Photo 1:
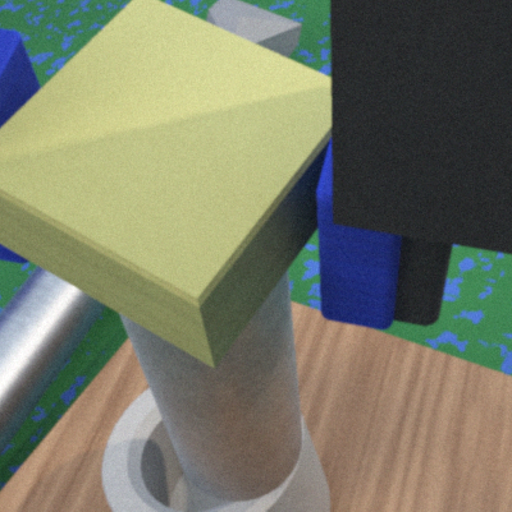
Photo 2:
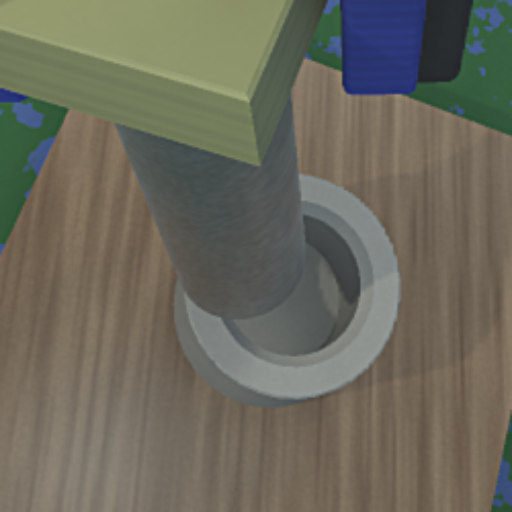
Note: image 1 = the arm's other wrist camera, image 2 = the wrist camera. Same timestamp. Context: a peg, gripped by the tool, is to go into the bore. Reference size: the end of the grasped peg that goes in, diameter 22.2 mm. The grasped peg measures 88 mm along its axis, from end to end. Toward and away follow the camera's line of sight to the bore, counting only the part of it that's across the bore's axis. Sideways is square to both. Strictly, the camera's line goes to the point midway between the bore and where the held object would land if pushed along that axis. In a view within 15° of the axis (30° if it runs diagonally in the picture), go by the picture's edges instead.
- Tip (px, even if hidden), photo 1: (240, 441)
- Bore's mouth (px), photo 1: (201, 444)
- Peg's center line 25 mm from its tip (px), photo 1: (227, 384)
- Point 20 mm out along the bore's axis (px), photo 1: (169, 383)
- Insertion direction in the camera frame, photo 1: [0.19, 0.71, 0.68]
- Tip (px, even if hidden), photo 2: (241, 256)
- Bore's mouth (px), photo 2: (294, 280)
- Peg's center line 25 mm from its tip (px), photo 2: (226, 197)
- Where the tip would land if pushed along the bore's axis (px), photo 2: (236, 264)
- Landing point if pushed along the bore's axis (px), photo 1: (250, 462)
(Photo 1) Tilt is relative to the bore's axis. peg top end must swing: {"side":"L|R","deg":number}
{"side":"L","deg":4}
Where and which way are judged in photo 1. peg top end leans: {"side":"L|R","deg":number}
{"side":"R","deg":4}
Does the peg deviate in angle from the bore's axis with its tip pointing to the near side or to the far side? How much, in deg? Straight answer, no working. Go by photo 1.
15 degrees to the far side
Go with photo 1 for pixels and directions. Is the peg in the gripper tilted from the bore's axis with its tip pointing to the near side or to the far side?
Far side
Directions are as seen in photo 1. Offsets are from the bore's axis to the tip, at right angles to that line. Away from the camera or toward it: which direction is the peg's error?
Toward the camera.
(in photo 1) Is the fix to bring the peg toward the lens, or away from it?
Away from the lens, 8.7 mm.
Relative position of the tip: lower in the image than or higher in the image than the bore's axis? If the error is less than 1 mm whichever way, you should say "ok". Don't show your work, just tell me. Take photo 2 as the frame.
Higher
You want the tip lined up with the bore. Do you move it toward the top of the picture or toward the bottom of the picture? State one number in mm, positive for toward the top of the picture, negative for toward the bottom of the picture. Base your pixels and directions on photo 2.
-2.4
